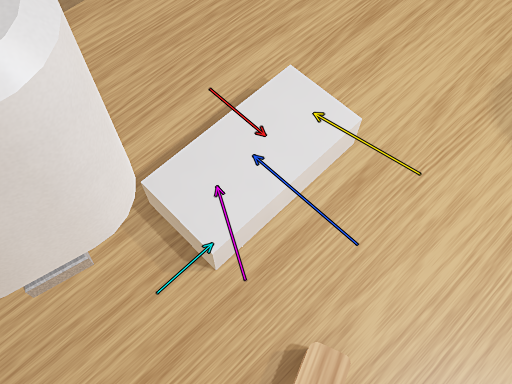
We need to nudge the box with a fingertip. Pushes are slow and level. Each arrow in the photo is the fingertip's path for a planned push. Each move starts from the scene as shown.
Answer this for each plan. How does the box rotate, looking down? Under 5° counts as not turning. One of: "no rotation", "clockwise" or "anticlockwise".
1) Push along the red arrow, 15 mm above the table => clockwise
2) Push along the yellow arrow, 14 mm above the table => anticlockwise
